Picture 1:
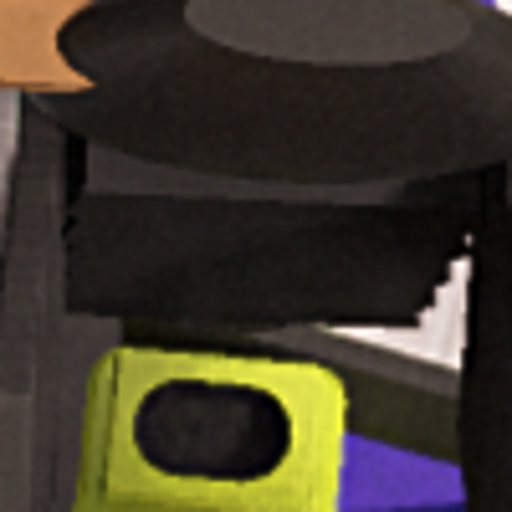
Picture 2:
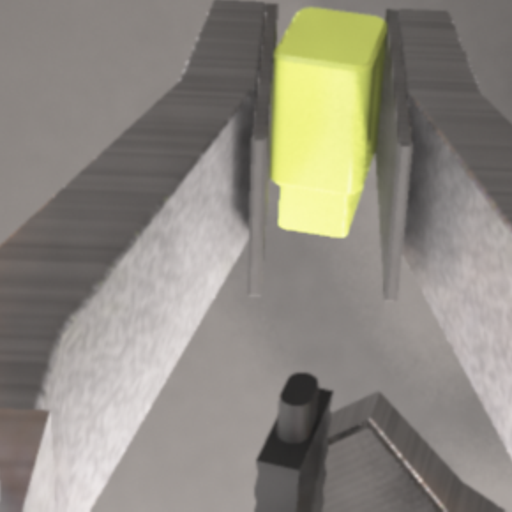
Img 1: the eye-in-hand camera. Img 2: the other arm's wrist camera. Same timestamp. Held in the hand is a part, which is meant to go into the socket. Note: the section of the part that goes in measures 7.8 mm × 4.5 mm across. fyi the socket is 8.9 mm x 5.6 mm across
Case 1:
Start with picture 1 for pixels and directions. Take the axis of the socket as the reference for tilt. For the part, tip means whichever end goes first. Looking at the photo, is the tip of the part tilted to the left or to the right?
To the left.
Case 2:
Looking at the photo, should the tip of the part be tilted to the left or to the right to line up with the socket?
To the right.
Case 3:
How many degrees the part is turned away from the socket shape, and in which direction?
3.7° counterclockwise
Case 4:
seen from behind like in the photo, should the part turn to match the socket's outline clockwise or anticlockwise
clockwise
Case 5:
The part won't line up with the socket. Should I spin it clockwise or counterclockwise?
Spin it 3.7° clockwise.
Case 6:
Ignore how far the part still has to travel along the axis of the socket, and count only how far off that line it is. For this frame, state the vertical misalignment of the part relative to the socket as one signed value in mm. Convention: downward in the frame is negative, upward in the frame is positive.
+1.5 mm
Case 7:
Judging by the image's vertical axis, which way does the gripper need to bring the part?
Down
